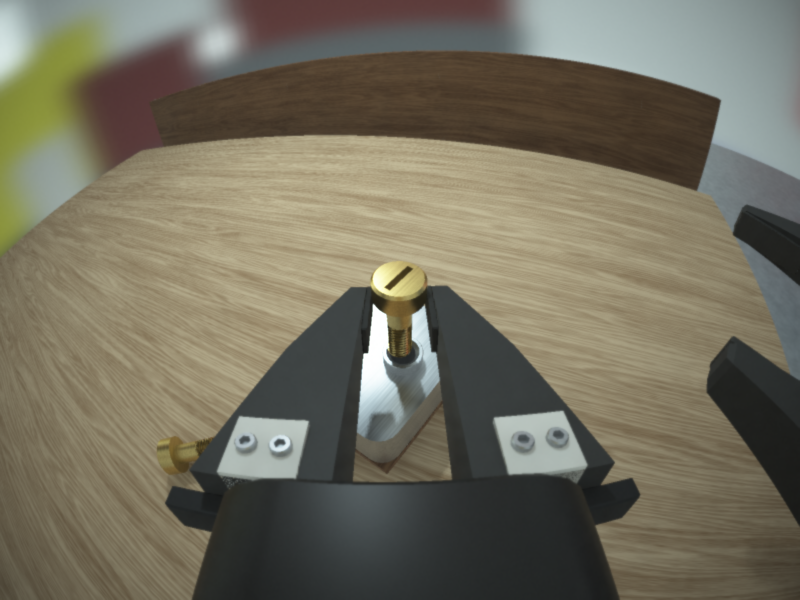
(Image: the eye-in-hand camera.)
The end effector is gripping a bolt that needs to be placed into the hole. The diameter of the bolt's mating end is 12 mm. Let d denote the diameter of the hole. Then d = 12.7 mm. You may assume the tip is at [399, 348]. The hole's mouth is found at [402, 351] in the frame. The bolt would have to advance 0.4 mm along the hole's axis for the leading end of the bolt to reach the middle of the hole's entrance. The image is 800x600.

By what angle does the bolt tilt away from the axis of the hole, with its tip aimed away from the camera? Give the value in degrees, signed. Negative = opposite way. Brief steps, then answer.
If it were straight, the bolt would be seen about 35° from end-on
It's seen about 35° from end-on
Its tail end leans 35 - 35 = 0°
Answer: 0

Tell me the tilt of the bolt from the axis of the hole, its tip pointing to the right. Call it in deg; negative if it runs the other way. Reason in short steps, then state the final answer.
Tip at [399, 348]
30 mm back along its center line: [399, 307]
If it were straight, that would be at [398, 307]
The difference has a component of 0.3 px to the right
At about 2.33 px/mm, that's 0.3 / 2.33 = 0.1 mm
Its tail end leans asin(0.1 / 30) = 0° that way
Answer: 0

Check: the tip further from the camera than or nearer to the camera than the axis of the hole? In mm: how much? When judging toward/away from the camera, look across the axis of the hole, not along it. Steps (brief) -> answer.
Tip at [399, 348], hole at [402, 351]
Gap along the axis ≈ 0.4 mm
Pushed straight in, it lands at [399, 348]
Its miss has a component of 2.6 px further from the camera
Scale that way ≈ 1.65 px/mm
Offset = 2.6 / 1.65 = 1.6 mm
Answer: Further, 1.6 mm

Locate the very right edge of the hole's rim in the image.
[415, 351]

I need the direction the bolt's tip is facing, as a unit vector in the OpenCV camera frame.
[0.00, 0.69, 0.73]

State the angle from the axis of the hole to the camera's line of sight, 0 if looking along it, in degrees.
35 degrees

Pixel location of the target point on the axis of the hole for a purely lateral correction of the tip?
[402, 350]
